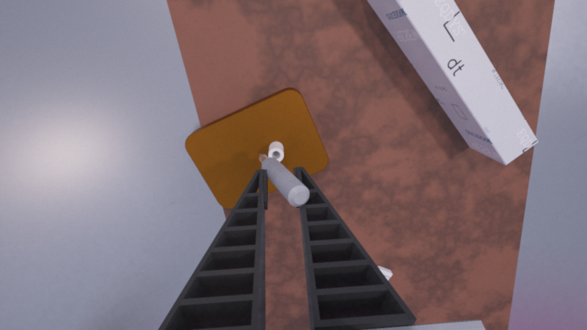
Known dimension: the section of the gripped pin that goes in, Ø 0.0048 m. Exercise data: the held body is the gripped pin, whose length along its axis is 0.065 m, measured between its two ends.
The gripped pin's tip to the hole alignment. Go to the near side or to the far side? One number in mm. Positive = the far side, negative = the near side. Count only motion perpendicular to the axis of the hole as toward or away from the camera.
+1

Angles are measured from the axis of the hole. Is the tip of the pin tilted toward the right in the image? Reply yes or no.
no

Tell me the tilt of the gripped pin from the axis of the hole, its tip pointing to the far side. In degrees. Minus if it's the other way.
+3.0

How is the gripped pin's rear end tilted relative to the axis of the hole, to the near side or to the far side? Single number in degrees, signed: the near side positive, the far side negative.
+3.0

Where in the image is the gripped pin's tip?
(259, 154)

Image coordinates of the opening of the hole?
(276, 155)

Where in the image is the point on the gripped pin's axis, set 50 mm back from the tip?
(288, 184)

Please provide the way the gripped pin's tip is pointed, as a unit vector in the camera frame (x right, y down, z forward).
[-0.37, -0.32, 0.87]

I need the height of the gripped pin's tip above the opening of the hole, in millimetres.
4 mm

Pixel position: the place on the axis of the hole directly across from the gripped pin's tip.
(276, 157)

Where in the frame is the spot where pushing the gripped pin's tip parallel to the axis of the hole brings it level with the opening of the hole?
(260, 152)

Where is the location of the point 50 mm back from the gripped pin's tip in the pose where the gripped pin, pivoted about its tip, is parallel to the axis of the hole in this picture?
(253, 188)
